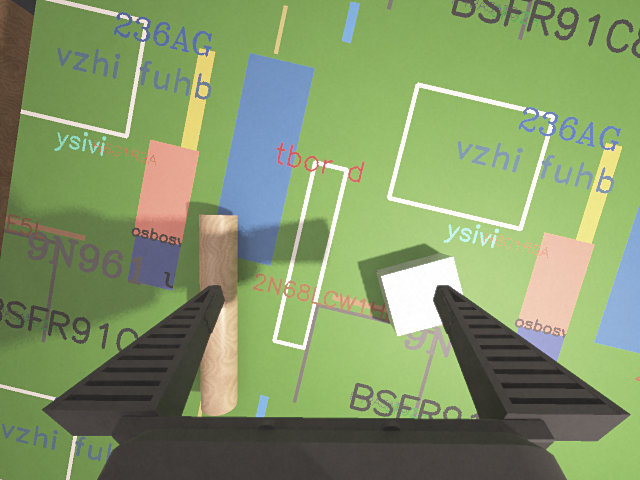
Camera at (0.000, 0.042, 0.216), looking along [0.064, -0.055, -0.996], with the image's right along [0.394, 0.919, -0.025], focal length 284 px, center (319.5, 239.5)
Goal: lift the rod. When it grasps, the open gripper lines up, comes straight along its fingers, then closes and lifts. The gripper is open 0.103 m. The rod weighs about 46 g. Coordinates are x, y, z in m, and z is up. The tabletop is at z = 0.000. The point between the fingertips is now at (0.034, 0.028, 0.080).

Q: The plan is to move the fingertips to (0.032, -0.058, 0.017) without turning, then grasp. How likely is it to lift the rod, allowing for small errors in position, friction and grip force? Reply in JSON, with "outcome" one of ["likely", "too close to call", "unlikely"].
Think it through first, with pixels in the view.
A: Open fingertips: (147, 312) and (288, 312)
Their height above the table: 0.017 m
Way in: clear.
The fingers overlap it by 0.014 m from their tips.
Width at the pads: 0.025 m
Once gripped, the pads press on it about 5° from head-on.
Weight: about 46 g
Center of mass: (219, 312)
The pads can hold that.
Answer: {"outcome": "likely"}

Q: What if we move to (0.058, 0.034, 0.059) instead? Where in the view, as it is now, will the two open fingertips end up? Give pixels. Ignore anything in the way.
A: (263, 317) and (446, 317)

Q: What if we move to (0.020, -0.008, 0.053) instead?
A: (174, 282) and (350, 282)

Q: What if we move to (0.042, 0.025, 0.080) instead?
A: (224, 310) and (434, 310)

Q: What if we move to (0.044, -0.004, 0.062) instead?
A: (191, 322) and (374, 322)

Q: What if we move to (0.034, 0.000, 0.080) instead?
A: (172, 314) and (380, 314)

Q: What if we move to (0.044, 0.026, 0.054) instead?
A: (242, 298) and (420, 297)

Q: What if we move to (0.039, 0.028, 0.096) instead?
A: (214, 313) and (452, 313)

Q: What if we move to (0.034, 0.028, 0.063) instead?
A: (233, 284) and (422, 284)
